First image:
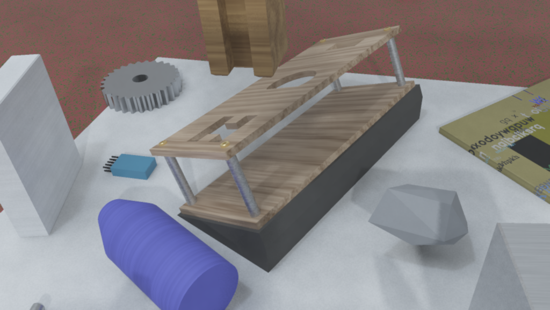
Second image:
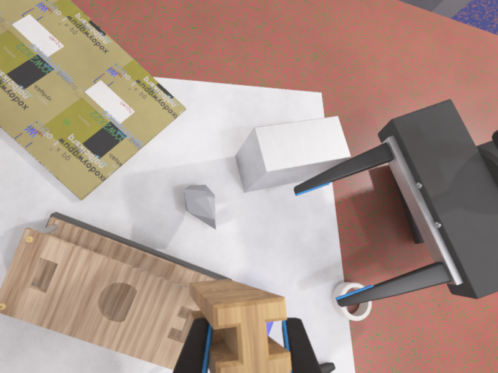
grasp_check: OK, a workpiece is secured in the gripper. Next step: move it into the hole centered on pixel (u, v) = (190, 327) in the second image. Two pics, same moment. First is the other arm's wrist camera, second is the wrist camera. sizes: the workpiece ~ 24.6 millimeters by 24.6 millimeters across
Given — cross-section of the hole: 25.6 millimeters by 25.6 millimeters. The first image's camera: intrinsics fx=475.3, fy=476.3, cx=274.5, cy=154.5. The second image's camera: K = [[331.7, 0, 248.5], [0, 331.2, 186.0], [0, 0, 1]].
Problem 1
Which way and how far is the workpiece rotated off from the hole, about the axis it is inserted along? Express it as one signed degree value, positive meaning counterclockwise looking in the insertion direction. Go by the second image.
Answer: +25°

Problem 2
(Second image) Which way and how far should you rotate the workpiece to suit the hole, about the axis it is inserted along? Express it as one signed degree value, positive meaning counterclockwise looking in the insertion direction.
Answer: -25°

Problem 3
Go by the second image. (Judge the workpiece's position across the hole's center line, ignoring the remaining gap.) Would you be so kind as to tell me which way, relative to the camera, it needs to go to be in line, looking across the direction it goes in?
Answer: Away from the camera

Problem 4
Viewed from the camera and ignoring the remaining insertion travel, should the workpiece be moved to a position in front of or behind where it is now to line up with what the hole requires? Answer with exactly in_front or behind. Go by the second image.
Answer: behind

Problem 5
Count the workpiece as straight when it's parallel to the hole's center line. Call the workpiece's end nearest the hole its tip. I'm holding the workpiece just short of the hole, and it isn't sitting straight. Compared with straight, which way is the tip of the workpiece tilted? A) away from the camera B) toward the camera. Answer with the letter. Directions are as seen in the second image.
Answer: A

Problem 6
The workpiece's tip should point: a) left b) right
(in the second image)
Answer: b

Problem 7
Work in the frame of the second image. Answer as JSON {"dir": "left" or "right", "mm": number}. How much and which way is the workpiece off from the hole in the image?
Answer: {"dir": "right", "mm": 11.2}

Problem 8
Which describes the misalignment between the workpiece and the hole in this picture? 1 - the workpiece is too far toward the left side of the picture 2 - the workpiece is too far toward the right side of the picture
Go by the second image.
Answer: 2
